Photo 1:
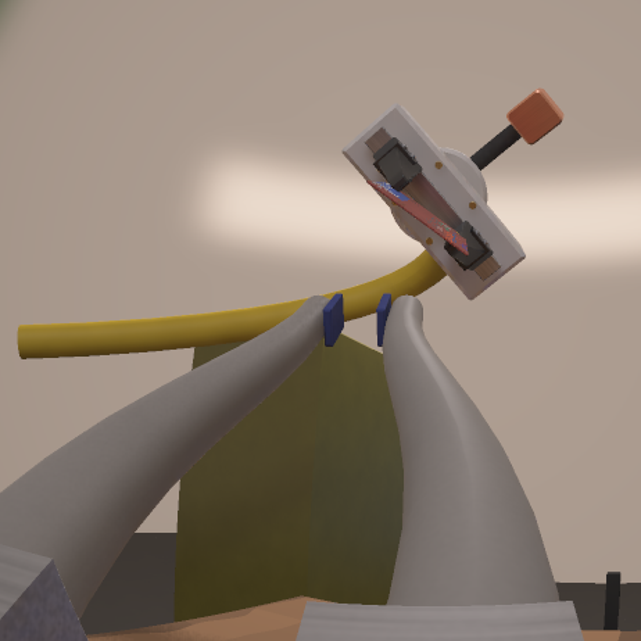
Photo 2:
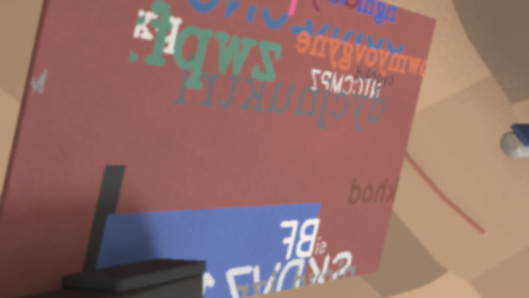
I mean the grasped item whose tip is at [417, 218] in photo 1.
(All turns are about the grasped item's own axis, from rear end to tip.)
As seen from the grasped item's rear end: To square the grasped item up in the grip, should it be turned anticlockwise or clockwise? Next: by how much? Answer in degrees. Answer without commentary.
anticlockwise, 13.4°
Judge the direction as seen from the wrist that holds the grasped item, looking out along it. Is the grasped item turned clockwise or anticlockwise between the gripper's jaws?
clockwise
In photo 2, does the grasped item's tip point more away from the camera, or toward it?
away
